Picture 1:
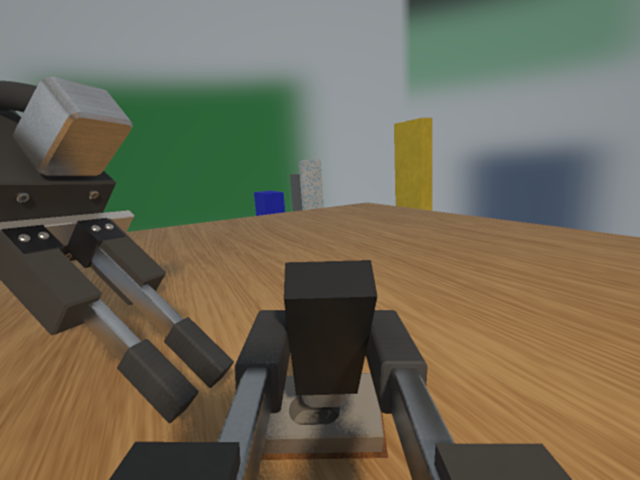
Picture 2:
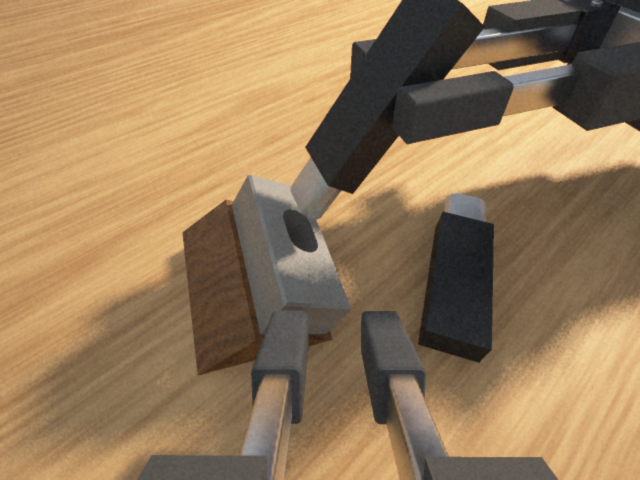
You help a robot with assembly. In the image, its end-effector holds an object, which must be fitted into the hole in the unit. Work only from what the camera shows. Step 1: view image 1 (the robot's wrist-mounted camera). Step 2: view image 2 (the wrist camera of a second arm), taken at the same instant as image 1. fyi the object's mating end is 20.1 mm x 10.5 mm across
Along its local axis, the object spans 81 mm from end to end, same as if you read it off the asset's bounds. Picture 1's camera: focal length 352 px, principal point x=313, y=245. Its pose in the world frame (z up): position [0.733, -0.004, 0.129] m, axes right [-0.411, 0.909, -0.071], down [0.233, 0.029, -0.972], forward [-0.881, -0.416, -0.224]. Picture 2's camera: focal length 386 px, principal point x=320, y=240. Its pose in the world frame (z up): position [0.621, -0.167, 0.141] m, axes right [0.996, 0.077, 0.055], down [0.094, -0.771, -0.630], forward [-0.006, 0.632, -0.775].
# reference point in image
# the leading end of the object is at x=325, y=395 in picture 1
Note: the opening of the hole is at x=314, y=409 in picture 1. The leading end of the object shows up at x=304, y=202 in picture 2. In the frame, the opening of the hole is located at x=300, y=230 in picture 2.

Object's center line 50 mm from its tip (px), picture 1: x=327, y=336
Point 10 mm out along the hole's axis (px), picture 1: x=312, y=399
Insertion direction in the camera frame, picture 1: [0.09, 0.74, 0.67]
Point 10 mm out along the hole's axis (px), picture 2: x=312, y=213
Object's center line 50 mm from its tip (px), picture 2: x=384, y=92
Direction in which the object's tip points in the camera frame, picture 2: [-0.55, 0.69, 0.48]
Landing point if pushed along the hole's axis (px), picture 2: x=293, y=219
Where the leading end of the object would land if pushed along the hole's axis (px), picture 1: x=326, y=404
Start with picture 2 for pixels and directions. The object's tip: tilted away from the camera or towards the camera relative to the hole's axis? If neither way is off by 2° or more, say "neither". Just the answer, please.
Towards
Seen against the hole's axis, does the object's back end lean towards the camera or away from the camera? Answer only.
Away
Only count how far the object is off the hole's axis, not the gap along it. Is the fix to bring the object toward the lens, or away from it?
Toward the lens, 3.2 mm.
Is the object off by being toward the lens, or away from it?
Away from the lens, 3.2 mm.
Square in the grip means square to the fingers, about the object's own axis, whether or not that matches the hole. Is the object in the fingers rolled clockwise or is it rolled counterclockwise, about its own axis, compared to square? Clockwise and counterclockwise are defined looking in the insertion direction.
Counterclockwise
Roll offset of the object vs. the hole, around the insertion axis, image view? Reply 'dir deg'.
ccw 2
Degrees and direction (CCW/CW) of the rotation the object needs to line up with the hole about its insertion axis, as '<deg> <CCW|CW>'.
2 CW
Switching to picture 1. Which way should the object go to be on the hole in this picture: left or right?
left
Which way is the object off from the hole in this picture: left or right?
right
